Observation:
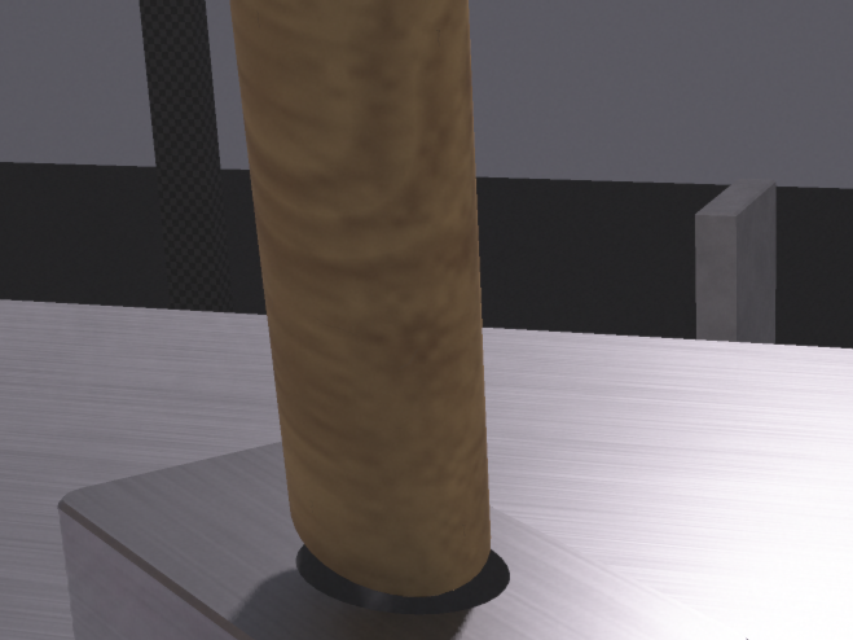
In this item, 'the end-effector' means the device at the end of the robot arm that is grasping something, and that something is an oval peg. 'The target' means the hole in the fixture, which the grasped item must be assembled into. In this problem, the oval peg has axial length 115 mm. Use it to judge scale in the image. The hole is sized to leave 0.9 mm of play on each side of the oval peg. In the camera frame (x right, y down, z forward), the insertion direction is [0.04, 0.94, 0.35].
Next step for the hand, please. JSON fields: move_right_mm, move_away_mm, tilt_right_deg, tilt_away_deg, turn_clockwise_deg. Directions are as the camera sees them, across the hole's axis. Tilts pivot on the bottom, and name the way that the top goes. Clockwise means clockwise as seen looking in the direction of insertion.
{"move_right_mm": 1.1, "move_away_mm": -2.0, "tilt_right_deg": 1, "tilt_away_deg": 18, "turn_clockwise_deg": 0}
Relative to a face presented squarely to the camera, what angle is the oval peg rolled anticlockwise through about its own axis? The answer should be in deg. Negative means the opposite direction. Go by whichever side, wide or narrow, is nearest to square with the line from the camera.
28
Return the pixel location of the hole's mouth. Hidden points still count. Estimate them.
[401, 566]
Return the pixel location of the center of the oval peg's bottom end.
[389, 527]
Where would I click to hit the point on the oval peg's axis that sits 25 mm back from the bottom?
[375, 351]
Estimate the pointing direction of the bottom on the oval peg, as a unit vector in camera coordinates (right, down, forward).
[0.03, 0.78, 0.62]
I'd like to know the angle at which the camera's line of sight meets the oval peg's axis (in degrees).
51°
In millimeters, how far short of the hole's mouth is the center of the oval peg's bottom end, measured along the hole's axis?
4 mm
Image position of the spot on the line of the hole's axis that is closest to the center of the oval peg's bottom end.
[399, 533]
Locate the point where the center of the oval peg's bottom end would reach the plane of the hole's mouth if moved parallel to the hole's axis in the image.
[391, 560]
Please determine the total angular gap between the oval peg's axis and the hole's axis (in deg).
18°
